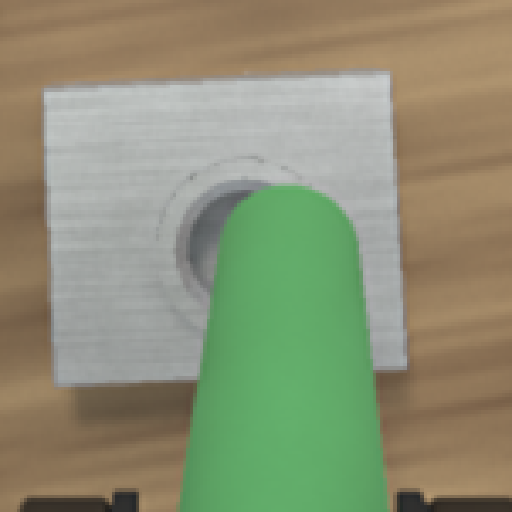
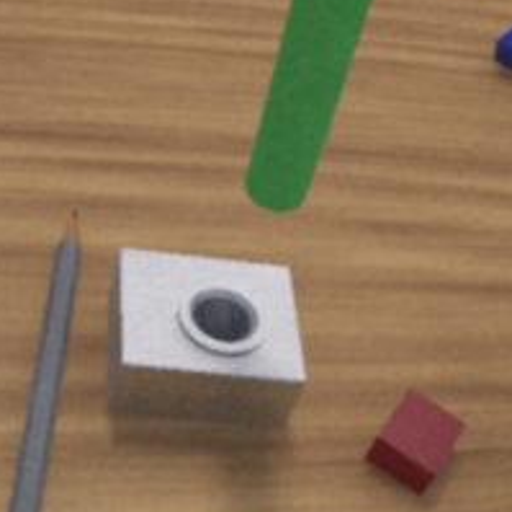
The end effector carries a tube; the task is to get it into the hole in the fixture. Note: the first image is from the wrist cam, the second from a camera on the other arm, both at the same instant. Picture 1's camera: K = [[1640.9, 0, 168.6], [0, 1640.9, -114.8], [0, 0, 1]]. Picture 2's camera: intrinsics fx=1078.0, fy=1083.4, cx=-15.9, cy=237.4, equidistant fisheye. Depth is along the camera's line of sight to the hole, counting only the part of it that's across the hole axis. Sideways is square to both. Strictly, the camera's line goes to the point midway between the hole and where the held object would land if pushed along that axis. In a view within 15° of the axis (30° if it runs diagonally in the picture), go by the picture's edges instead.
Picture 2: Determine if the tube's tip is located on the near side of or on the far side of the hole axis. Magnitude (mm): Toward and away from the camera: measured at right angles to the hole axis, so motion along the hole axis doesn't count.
far side, 5.7 mm
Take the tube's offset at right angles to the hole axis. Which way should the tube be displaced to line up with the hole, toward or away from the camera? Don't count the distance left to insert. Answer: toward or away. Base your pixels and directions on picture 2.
toward
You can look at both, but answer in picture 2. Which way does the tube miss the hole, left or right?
right
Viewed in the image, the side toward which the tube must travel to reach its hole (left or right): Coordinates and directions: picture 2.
Left
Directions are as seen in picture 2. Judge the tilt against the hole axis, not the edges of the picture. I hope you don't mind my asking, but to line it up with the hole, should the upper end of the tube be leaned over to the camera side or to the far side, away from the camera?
Far side
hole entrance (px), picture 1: [246, 250]
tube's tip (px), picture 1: [289, 253]
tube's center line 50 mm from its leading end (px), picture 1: [284, 454]
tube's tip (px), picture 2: [275, 186]
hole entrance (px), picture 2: [224, 315]
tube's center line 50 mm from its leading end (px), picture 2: [321, 32]
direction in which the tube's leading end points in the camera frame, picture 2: [0.02, 0.58, 0.82]
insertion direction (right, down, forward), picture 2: [-0.08, 0.70, 0.71]
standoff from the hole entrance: 40.8 mm
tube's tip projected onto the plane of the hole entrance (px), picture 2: [234, 301]
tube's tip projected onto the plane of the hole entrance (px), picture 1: [267, 211]
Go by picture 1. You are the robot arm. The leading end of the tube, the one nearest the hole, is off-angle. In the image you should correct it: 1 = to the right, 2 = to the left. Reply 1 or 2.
2
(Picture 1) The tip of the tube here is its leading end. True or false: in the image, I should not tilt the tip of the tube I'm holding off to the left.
False
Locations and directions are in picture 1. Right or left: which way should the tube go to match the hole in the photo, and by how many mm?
Left, 2.8 mm
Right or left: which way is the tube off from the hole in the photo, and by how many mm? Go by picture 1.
Right, 2.8 mm
